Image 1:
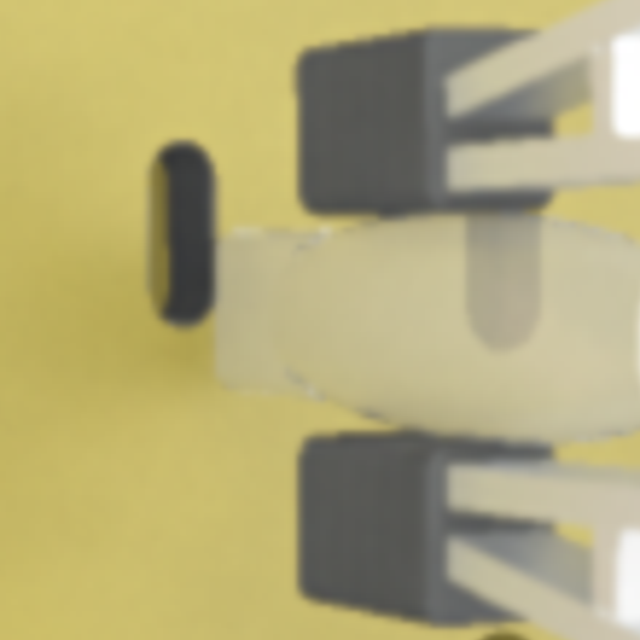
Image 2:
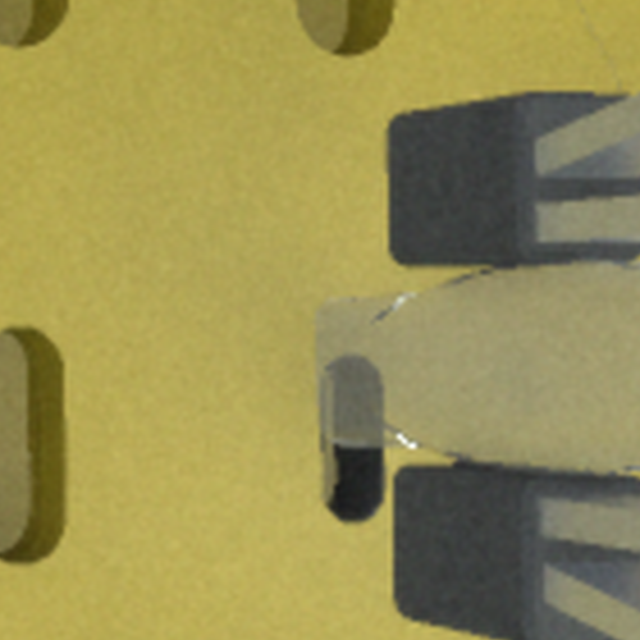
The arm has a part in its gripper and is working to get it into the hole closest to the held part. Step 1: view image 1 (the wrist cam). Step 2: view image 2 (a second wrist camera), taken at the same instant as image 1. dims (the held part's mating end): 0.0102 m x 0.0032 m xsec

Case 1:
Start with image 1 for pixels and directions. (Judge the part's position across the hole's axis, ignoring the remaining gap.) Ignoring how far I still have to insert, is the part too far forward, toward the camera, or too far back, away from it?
It's too far back.

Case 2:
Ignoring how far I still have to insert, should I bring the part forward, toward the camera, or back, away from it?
I should bring it forward.

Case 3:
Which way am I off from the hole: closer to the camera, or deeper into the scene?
Deeper into the scene.

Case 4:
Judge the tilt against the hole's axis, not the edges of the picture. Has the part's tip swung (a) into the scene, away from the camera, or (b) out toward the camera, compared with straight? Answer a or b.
b

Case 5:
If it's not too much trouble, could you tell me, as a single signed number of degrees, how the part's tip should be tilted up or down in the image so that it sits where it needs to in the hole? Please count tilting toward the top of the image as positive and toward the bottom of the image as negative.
-2°

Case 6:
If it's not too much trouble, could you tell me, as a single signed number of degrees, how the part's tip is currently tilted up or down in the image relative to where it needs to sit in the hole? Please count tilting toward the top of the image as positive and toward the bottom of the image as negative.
+2°

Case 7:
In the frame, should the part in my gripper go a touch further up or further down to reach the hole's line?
up
